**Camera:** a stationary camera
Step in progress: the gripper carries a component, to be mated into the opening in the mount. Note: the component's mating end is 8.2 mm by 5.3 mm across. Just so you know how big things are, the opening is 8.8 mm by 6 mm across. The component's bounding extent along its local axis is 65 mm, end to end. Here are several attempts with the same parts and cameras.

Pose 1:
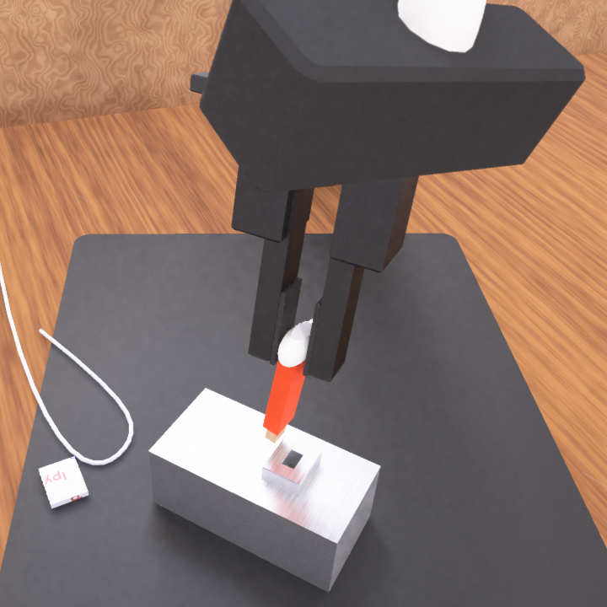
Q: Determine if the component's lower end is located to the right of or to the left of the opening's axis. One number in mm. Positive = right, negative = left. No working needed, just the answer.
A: -8.6

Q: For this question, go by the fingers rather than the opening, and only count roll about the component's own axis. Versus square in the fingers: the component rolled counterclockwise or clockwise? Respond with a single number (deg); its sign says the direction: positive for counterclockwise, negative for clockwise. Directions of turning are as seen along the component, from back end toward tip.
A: -9

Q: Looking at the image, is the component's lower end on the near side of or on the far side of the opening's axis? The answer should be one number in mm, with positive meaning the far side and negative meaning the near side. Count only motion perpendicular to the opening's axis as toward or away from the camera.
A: 9.9
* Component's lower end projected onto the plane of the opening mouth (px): (274, 439)

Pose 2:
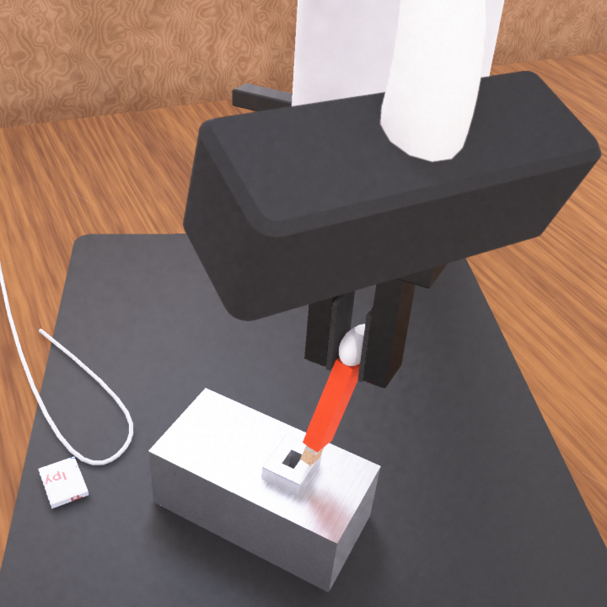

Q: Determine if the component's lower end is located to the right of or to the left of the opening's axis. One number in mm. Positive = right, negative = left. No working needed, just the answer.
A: 7.3

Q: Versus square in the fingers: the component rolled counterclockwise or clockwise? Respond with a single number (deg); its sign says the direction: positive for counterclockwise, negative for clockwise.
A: -3

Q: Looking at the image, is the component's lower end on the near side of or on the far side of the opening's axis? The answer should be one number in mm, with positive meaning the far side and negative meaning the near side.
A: -3.4
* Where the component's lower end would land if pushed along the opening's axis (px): (308, 467)

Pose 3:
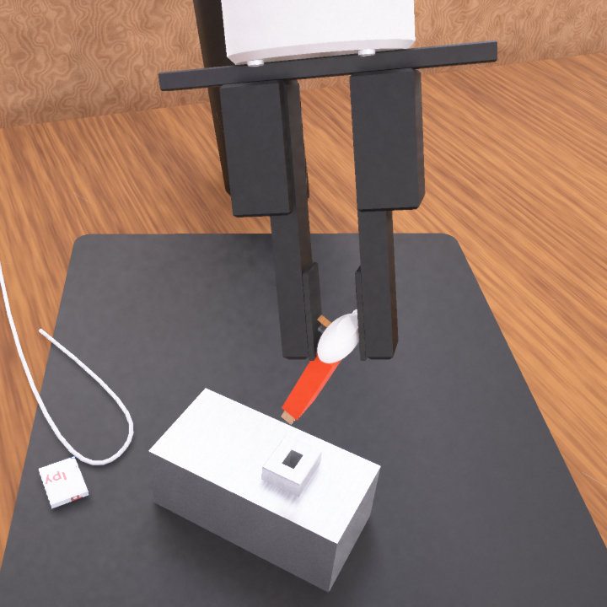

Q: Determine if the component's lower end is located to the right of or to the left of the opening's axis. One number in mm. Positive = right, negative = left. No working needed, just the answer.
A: -2.2

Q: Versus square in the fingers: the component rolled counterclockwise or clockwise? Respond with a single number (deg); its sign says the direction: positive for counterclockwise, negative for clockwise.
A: -27

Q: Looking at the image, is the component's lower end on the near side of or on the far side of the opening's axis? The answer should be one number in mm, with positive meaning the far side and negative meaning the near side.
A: 0.1
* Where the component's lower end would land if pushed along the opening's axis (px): (287, 458)
